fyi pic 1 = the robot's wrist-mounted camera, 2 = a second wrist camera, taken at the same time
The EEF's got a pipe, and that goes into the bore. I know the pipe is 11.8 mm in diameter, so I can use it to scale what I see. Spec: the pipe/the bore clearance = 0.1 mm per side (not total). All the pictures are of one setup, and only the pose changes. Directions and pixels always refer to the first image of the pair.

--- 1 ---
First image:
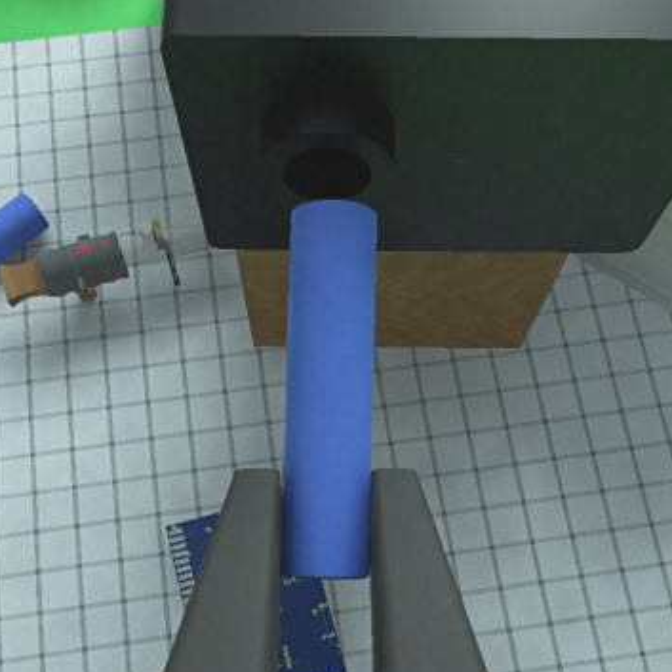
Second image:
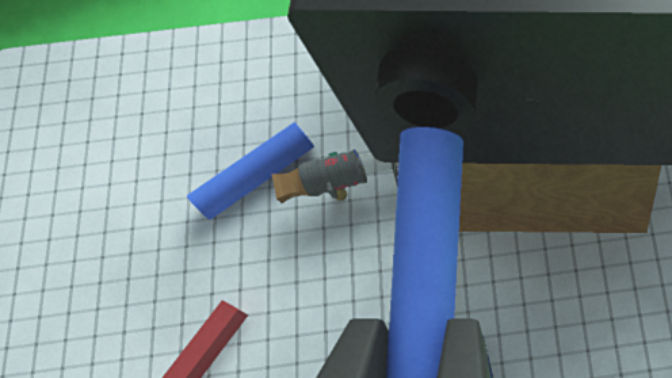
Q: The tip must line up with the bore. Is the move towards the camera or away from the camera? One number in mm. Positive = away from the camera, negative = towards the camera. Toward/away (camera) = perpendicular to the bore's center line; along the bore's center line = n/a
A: -2.6

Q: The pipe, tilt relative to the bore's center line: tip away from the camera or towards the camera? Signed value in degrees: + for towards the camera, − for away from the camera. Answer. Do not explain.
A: 12

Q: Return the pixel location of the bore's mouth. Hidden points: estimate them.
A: [327, 175]

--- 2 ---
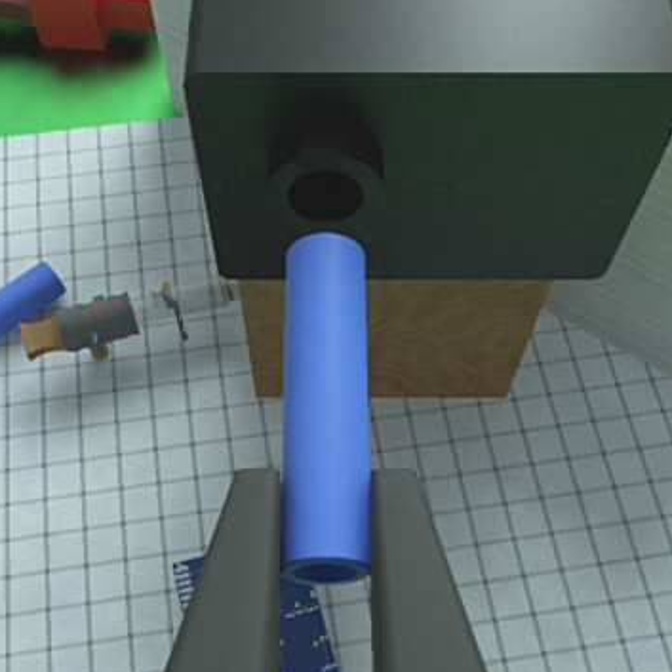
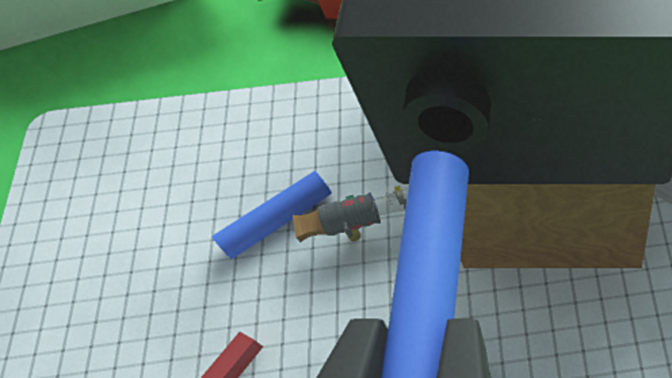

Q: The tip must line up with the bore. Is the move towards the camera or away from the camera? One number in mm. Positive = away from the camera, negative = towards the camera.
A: 0.0

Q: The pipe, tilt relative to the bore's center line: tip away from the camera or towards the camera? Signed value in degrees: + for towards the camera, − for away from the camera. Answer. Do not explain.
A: 0

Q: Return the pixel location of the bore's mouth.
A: [325, 197]

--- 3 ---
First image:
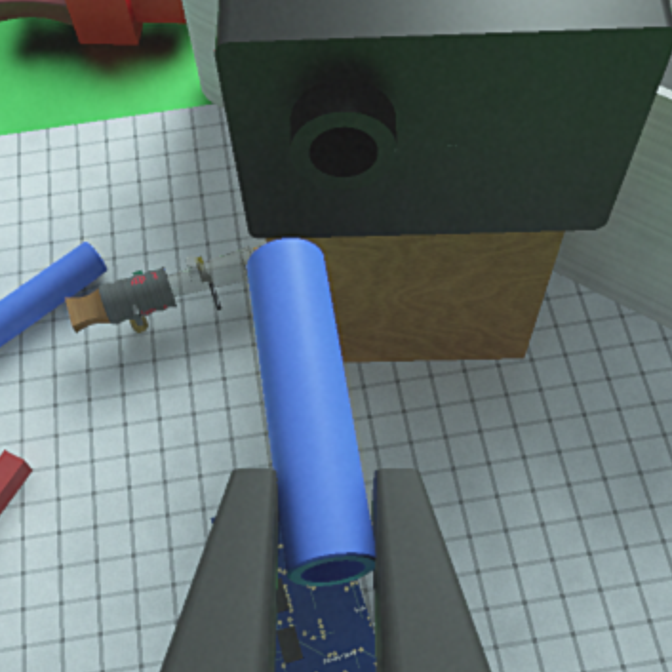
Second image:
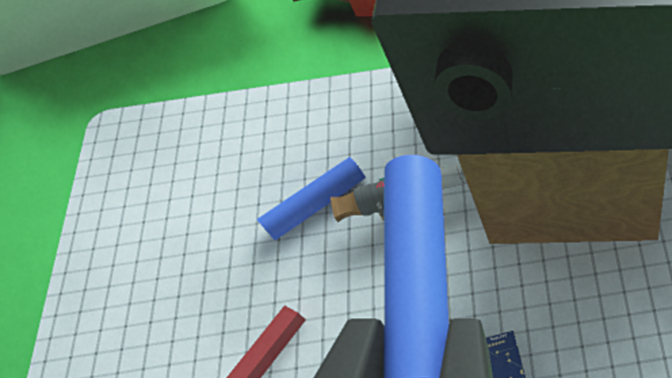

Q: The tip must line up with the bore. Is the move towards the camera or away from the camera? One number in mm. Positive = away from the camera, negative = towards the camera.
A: 7.5

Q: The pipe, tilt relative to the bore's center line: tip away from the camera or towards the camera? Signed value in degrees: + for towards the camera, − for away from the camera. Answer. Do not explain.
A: -2

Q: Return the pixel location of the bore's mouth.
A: [343, 153]
